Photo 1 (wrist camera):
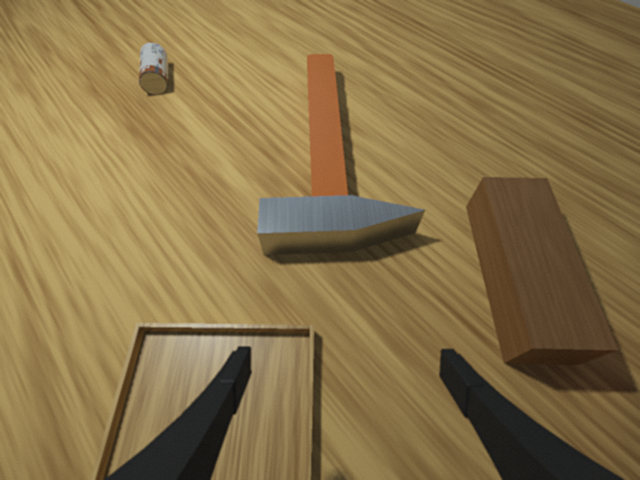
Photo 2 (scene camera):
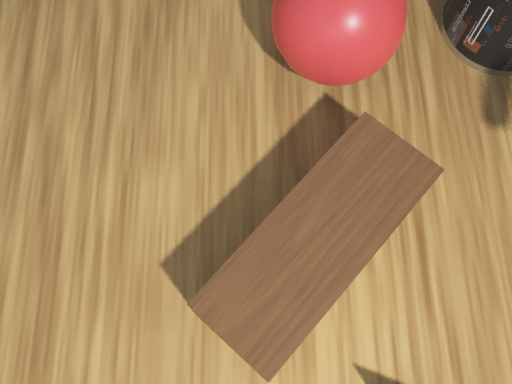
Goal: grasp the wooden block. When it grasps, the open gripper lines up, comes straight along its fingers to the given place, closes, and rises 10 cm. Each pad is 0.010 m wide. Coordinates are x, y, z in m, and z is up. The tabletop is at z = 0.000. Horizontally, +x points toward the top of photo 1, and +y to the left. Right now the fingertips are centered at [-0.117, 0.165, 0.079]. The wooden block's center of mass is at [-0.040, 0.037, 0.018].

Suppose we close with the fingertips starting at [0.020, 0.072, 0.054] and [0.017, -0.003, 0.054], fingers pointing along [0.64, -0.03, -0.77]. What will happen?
The fingers miss it, and close on air.
